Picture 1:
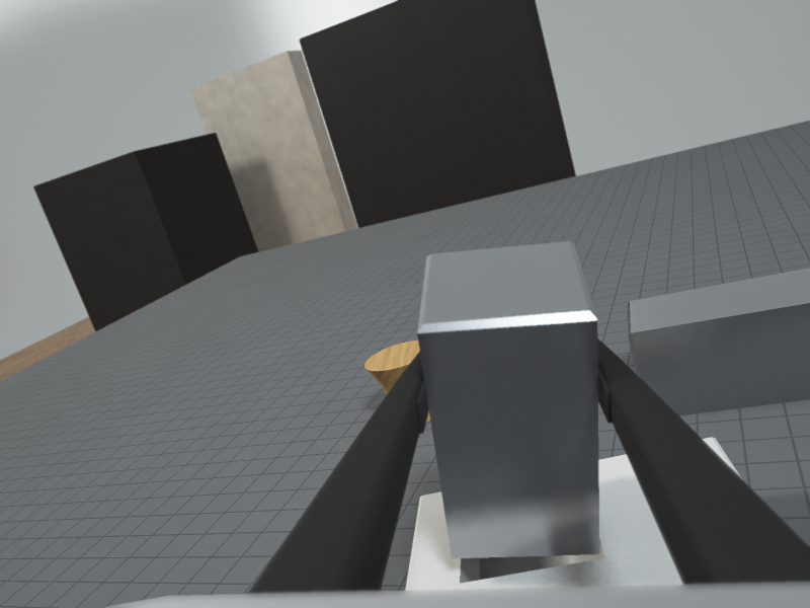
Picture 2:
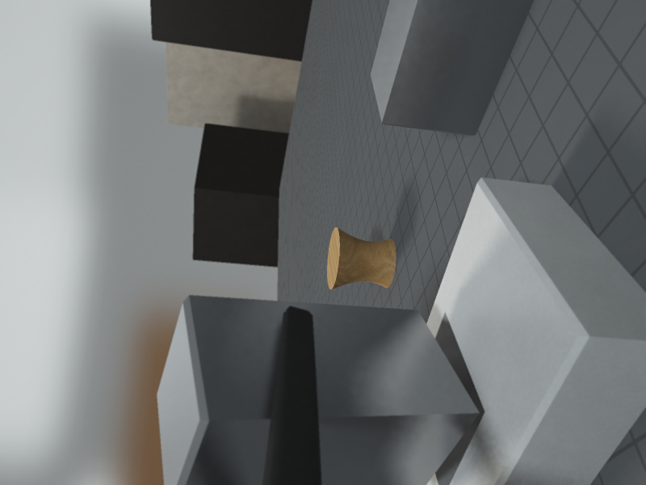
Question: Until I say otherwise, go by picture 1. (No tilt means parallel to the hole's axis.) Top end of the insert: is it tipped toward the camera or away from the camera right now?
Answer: toward
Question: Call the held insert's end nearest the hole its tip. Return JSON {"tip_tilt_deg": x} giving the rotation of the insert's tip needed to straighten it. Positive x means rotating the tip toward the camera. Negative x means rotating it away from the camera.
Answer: {"tip_tilt_deg": 13.8}
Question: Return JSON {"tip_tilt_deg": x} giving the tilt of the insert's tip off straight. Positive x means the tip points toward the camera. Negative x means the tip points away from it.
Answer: {"tip_tilt_deg": -13.8}
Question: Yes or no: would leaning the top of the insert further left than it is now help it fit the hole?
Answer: yes
